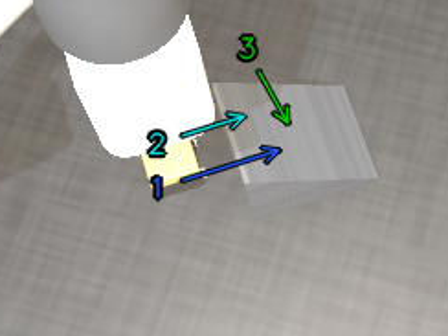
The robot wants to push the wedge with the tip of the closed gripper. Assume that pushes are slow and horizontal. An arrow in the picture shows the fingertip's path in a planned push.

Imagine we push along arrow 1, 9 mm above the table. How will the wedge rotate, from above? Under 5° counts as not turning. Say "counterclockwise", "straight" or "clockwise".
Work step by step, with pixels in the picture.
The push goes from [182, 180] to [278, 150].
In the picture, it goes mostly right.
The center of mass is at [279, 145]. Projected to the push's height, it's at [280, 150].
The push's line passes through the center of mass.
Pushing right, through the center of mass, slides it with almost no turn.
Answer: straight
